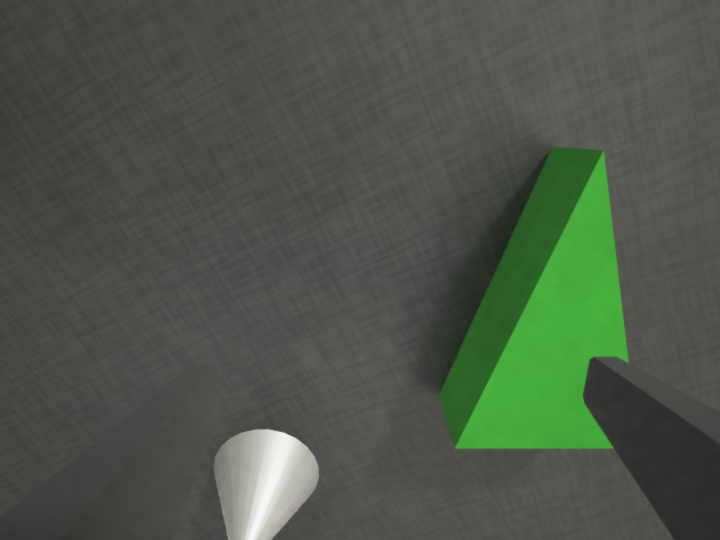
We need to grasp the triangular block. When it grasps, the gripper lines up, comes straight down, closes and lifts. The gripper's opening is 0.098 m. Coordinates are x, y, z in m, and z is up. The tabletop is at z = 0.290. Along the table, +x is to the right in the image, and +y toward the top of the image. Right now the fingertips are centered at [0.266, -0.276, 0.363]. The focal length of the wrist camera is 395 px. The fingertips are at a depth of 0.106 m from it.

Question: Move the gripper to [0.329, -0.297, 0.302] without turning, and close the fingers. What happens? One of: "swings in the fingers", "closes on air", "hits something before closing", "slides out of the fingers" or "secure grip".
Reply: secure grip

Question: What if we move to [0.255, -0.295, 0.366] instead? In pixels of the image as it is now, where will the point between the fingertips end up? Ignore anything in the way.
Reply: [362, 447]

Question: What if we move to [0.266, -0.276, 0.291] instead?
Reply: [385, 283]

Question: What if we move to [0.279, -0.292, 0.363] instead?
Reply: [447, 430]

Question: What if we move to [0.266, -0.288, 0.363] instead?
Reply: [400, 419]
